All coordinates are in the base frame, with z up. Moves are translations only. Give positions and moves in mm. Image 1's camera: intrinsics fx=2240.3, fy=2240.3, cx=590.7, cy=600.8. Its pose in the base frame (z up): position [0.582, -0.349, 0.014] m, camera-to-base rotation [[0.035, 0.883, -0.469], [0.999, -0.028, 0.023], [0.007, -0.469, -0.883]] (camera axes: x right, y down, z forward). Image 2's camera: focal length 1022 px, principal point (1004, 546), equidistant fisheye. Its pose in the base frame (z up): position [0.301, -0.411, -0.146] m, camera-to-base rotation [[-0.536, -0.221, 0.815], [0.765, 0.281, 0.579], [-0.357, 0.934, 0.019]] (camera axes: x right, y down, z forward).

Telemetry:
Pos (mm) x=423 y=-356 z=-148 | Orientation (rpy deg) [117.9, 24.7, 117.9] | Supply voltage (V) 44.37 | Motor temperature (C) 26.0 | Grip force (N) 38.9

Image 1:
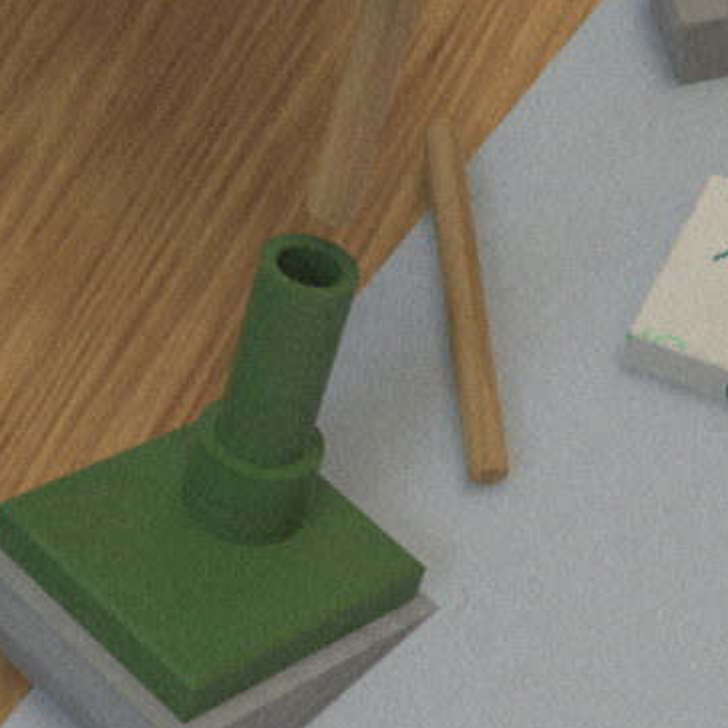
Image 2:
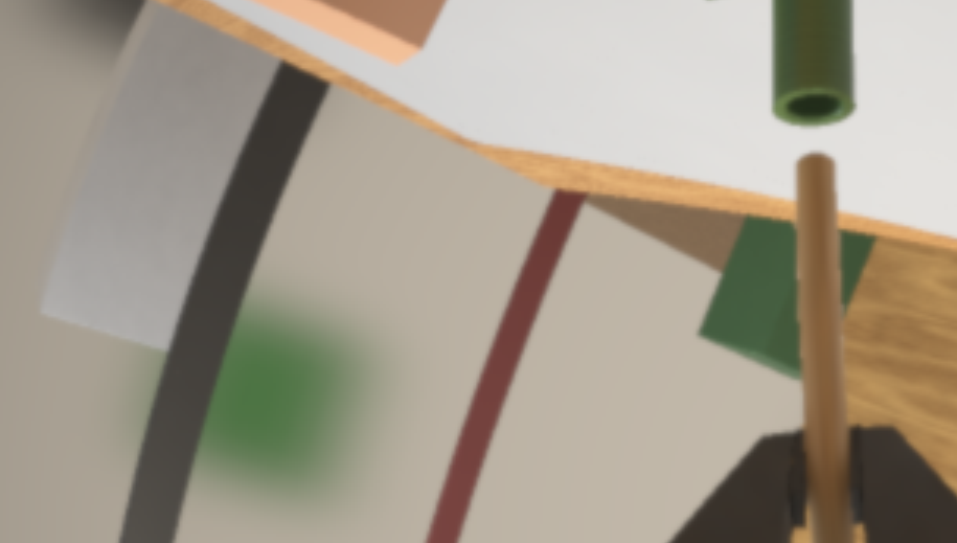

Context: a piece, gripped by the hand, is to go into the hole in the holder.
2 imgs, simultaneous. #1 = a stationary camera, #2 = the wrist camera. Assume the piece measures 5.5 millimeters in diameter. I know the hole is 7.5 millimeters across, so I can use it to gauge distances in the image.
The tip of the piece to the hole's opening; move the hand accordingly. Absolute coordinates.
x=424 y=-359 z=-155
